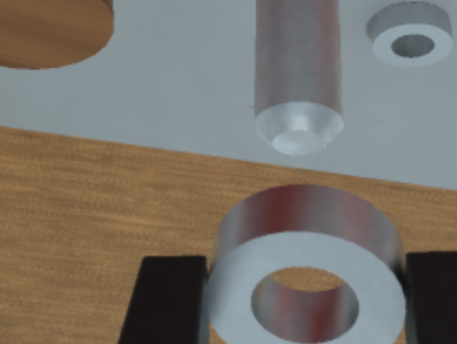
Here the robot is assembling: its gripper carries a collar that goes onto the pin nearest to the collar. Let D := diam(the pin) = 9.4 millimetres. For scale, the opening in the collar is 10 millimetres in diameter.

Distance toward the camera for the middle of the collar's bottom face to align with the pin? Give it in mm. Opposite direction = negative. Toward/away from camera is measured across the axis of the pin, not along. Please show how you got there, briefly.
Leading end at (309, 254), pin at (298, 142)
Gap along the axis ≈ 12.2 mm
Pushed straight on, it lands at (307, 135)
Its miss has a component of 7.2 px toward the camera
Scale that way ≈ 4.76 px/mm
Offset = 7.2 / 4.76 = 1.5 mm
So: -1.5

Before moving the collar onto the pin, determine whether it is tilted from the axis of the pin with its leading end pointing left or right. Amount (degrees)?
4° right

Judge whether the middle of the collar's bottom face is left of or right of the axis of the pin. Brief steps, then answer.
Leading end at (309, 254), pin at (298, 142)
Gap along the axis ≈ 12.2 mm
Pushed straight on, it lands at (307, 135)
Its miss has a component of 8.7 px right
Scale that way ≈ 9.7 px/mm
Offset = 8.7 / 9.7 = 0.9 mm
So: Right

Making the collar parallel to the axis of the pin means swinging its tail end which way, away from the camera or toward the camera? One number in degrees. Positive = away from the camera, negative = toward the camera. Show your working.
If it were straight, the collar would be seen about 67° from end-on
It's seen about 48° from end-on
Its tail end leans 67 - 48 = 19° toward the camera, so its leading end points away from the camera
So: 19

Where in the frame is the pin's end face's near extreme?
(298, 129)

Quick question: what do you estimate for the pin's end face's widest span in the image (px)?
52

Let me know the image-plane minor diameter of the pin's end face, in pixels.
25

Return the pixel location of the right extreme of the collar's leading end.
(405, 258)

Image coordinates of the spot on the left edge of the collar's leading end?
(213, 249)

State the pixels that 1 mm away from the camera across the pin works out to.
4.7

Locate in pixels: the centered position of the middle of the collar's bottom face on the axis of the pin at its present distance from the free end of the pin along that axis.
(299, 260)
